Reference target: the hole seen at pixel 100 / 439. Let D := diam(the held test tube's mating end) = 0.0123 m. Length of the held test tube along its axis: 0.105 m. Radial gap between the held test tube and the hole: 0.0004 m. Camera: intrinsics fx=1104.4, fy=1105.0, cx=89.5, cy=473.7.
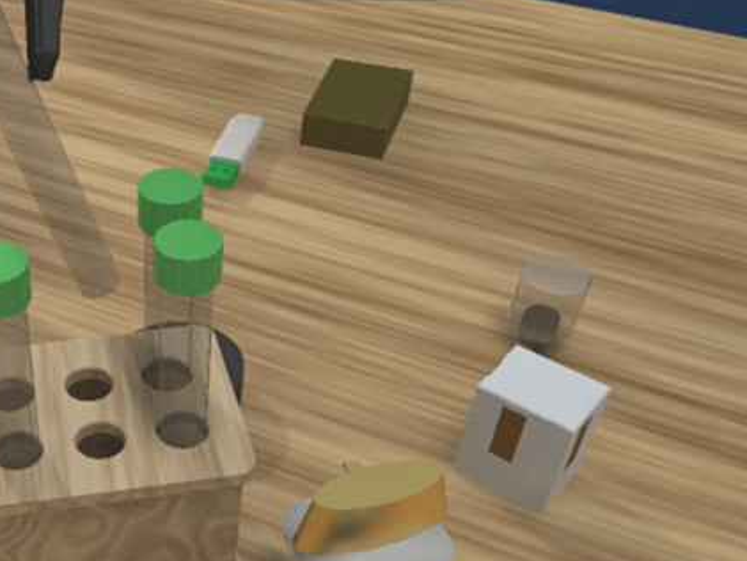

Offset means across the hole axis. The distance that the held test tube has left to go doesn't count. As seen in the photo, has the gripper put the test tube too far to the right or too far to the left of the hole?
It has put it too far to the right.
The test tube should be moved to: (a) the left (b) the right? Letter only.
a
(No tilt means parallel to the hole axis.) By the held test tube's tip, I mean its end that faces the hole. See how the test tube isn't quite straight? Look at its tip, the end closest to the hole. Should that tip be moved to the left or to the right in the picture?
Left
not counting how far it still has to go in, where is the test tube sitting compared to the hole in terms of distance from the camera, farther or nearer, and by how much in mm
farther, 52 mm
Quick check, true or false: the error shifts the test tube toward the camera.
False
